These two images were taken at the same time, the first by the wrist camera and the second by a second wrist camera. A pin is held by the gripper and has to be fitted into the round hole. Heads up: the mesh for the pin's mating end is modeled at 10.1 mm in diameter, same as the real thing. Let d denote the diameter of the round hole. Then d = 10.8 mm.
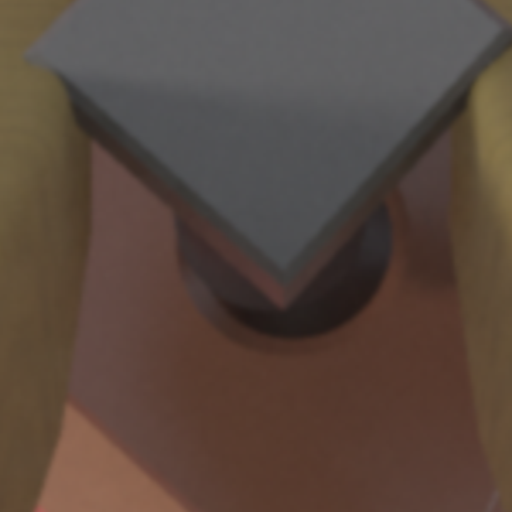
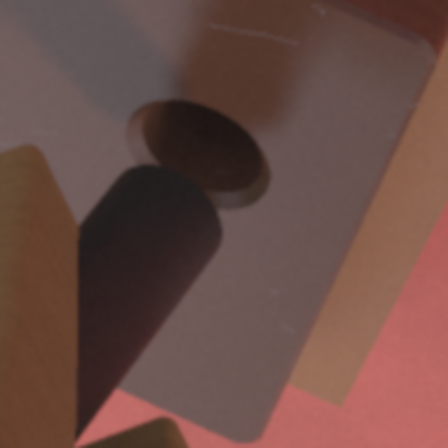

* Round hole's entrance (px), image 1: (292, 238)
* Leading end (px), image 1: (270, 214)
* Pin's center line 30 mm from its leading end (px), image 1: (270, 82)
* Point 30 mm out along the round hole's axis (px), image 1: (182, 123)
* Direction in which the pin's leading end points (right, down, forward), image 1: [0.01, 0.27, 0.96]
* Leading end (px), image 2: (166, 215)
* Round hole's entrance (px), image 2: (197, 155)
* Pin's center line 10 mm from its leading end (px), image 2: (109, 289)
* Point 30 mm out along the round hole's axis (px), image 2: (55, 432)
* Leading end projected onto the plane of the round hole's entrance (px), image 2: (197, 155)
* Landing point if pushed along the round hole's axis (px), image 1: (293, 238)
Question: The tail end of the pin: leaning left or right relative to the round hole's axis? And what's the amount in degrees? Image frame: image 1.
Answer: Right, 10°
